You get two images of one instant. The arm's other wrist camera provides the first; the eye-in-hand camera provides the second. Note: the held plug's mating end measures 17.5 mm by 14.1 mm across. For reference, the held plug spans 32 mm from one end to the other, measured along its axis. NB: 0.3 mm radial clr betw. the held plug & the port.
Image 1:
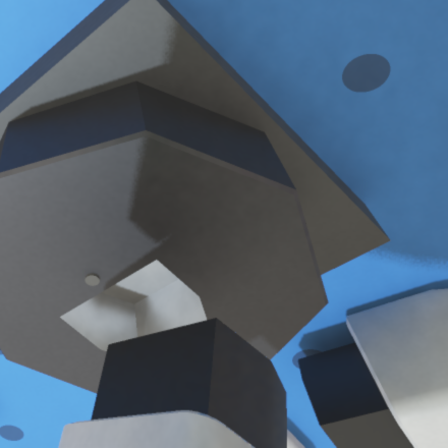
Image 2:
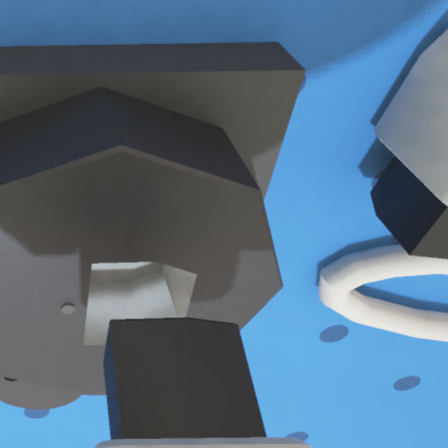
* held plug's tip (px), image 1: (200, 363)
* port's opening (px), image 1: (140, 318)
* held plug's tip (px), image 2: (165, 340)
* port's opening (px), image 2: (138, 305)
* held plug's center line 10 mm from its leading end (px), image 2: (182, 440)
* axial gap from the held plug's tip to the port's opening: 11 mm
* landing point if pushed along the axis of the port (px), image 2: (143, 267)
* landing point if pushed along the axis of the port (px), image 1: (185, 292)

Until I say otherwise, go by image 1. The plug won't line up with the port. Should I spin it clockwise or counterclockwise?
Spin it 5.3° clockwise.

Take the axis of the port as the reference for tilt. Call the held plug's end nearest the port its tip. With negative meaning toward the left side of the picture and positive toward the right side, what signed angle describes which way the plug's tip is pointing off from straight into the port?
+16.2°

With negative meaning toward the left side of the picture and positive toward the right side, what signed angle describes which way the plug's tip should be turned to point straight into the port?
-16.2°

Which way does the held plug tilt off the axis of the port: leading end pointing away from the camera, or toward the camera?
toward

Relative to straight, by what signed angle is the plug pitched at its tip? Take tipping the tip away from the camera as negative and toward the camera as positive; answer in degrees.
+8.8°

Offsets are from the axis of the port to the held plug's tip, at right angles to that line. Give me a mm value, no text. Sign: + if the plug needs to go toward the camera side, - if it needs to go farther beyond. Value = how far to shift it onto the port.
-5

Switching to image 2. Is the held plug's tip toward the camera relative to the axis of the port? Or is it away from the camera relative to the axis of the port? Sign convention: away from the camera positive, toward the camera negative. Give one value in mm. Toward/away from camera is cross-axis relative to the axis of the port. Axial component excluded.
-8

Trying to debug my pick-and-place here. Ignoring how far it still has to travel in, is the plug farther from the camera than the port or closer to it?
Closer
